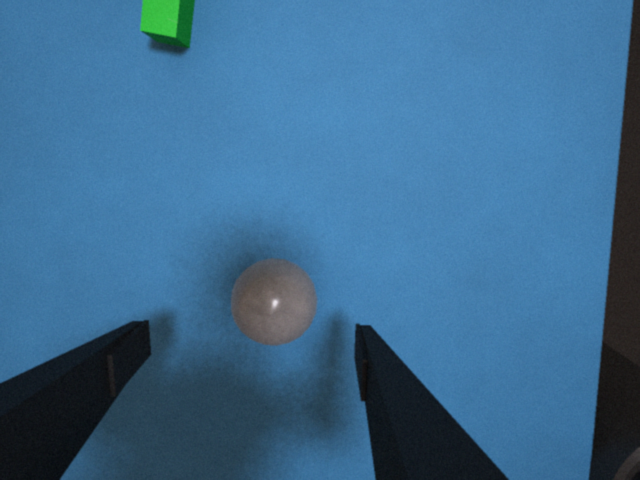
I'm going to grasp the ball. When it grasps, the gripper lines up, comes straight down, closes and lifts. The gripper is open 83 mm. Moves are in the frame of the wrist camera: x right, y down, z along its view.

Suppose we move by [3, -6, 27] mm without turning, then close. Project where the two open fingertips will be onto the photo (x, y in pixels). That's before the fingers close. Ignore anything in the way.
[180, 309] and [356, 313]

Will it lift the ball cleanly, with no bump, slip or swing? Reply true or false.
false

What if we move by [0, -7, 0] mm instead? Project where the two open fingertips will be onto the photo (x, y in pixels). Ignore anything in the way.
[150, 318] and [354, 322]

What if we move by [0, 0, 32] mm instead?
[177, 321] and [349, 324]

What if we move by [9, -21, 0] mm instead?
[173, 284] and [377, 288]

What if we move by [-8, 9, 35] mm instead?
[162, 338] and [331, 341]

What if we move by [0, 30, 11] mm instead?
[160, 401] and [352, 405]

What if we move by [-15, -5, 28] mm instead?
[143, 312] and [318, 315]

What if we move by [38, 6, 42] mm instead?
[259, 330] and [423, 333]
